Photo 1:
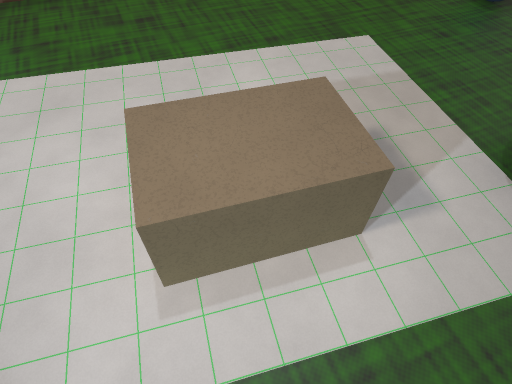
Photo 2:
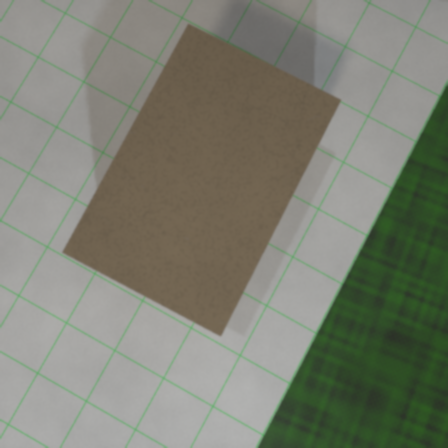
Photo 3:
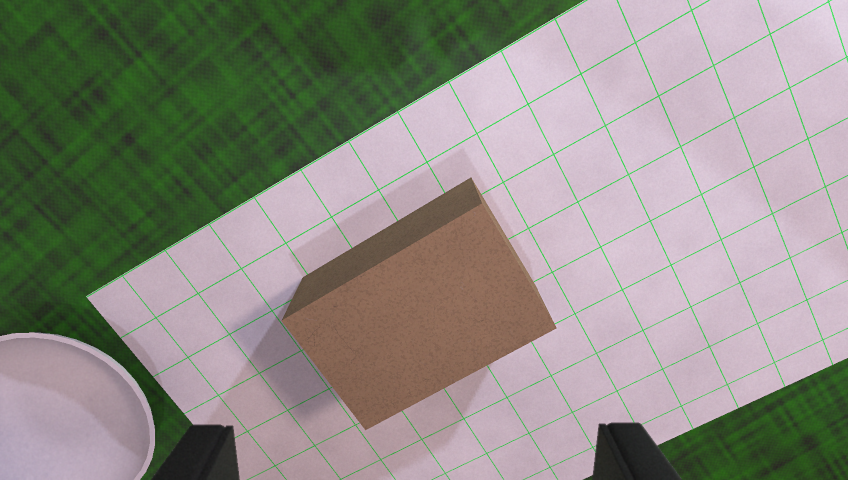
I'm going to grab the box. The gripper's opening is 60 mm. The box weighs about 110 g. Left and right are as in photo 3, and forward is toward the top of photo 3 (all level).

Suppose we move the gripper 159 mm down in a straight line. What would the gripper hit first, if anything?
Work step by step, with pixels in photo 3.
Path of the gripper's tip: [416, 465] to [416, 211]
Height above the table: 228 mm to 69 mm
Nothing is in the way.
Answer: Nothing
